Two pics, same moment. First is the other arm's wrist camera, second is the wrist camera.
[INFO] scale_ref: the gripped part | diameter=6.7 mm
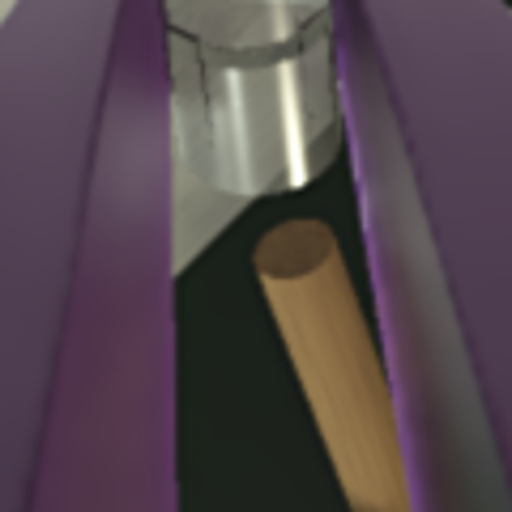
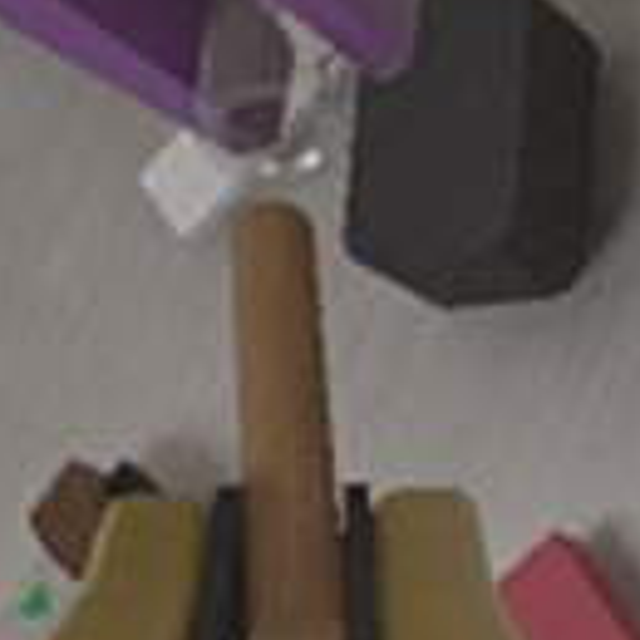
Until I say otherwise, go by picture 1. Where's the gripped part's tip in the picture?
[294, 249]

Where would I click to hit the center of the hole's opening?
[260, 137]

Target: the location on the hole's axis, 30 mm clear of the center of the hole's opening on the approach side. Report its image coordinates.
[290, 398]

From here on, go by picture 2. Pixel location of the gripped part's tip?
[272, 233]

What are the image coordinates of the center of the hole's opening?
[272, 138]

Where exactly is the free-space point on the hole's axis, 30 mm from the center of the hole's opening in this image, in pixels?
[247, 441]

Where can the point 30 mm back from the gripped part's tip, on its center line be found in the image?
[290, 516]

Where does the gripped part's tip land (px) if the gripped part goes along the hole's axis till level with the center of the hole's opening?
[280, 124]

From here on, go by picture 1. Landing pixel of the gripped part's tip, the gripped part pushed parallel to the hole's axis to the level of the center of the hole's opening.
[282, 141]

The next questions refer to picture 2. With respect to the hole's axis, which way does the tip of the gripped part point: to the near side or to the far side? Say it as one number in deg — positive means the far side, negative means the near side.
11

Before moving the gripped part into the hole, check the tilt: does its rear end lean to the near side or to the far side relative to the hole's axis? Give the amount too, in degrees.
Near side, 11 deg

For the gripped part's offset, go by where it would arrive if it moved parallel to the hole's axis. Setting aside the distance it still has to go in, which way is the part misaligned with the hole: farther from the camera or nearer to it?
Nearer

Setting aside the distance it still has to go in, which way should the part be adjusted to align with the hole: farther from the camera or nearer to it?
Farther

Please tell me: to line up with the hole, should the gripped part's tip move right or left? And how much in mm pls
Left, 0.6 mm
